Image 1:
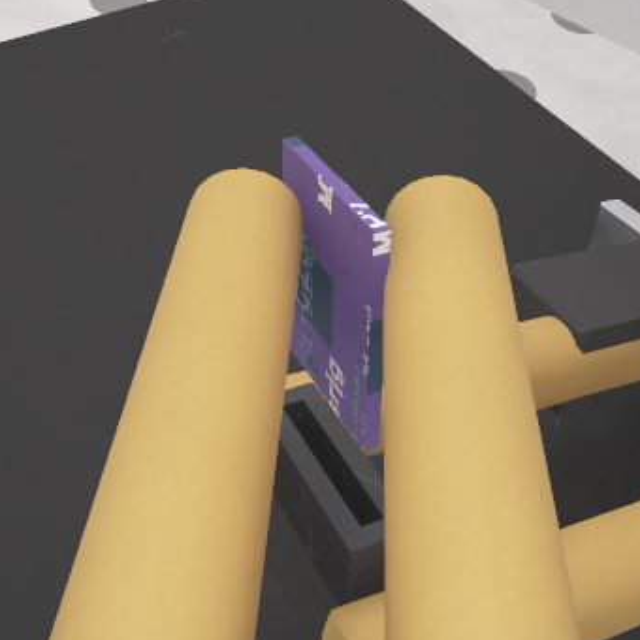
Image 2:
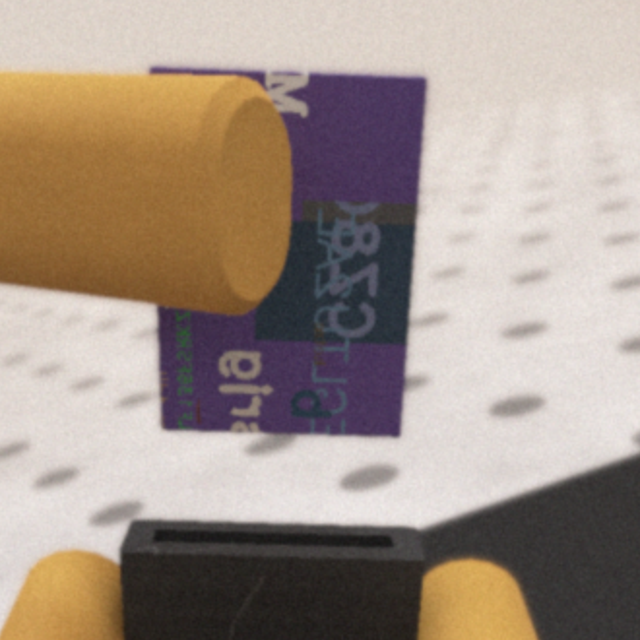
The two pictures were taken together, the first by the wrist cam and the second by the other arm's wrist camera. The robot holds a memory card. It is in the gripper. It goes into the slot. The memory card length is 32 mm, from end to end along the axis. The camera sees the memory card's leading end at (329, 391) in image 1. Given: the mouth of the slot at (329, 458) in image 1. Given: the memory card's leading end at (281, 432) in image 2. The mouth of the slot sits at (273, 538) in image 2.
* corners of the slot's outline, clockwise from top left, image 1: (281, 406), (302, 399), (384, 518), (361, 527)
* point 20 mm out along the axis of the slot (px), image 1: (331, 344)
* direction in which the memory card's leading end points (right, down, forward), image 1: [-0.03, 0.84, 0.54]
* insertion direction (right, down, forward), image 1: [-0.03, 0.84, 0.54]
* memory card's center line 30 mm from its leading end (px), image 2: (288, 97)
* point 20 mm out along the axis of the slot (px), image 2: (276, 347)
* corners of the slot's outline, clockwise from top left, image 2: (155, 529), (391, 535), (394, 548), (151, 541)
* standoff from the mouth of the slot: 0.0116 m
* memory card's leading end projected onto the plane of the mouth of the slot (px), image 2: (279, 538)
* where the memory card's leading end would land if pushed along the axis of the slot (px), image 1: (327, 455)
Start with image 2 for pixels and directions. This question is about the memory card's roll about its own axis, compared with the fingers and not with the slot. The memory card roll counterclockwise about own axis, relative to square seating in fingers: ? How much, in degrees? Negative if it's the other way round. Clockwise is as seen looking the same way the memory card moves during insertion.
28
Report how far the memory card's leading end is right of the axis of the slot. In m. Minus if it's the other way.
0.0006
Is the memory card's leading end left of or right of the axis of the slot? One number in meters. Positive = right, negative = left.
0.0006
